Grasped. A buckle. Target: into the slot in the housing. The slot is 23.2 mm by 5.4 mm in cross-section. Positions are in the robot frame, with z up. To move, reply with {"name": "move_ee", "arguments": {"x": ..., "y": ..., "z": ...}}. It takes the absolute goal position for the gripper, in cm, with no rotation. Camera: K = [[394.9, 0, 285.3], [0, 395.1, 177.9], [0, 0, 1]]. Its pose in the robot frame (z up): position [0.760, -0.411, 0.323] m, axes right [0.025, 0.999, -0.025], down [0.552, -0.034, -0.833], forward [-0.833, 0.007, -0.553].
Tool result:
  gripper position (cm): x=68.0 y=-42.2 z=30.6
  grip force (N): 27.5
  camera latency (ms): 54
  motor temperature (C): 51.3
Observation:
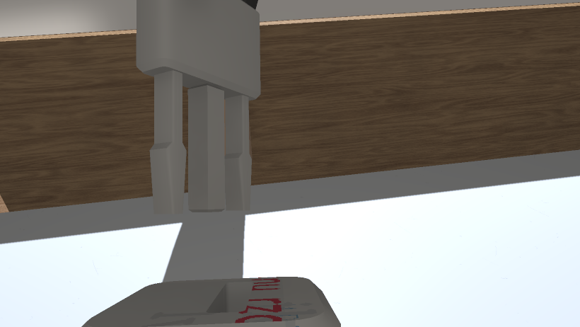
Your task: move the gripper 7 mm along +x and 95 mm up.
{"name": "move_ee", "arguments": {"x": 68.7, "y": -42.2, "z": 40.1}}
